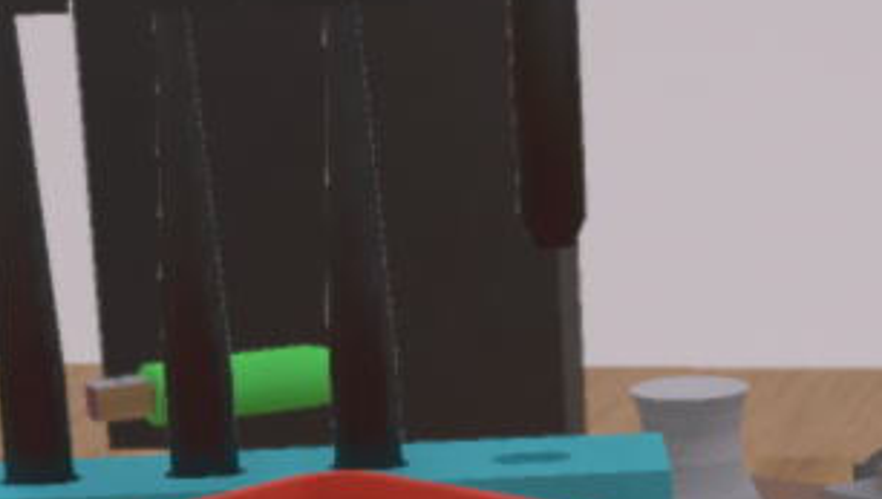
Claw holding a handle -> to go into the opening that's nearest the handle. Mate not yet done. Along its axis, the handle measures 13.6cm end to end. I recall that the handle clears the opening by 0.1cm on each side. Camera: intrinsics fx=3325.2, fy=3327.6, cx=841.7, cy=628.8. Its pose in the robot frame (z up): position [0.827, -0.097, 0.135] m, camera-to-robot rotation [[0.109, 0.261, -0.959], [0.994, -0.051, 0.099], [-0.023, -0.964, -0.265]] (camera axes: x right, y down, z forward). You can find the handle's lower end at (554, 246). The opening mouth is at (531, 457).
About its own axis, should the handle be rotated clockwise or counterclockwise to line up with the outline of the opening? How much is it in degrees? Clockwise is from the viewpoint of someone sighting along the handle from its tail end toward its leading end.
0°
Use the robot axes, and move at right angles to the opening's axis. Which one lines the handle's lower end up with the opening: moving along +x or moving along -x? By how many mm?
0.3 mm +x
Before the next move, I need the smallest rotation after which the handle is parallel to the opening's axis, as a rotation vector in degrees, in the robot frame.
[0, 0, 0]
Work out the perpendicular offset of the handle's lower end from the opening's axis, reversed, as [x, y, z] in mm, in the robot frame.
[0.3, -4.6, 0.0]
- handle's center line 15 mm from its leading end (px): (549, 137)
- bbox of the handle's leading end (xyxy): [533, 244, 574, 248]
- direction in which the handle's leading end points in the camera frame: [0.02, 0.96, 0.26]
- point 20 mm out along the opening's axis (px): (524, 316)
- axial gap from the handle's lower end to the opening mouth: 29.6 mm
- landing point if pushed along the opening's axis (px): (563, 456)
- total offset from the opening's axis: 4.6 mm
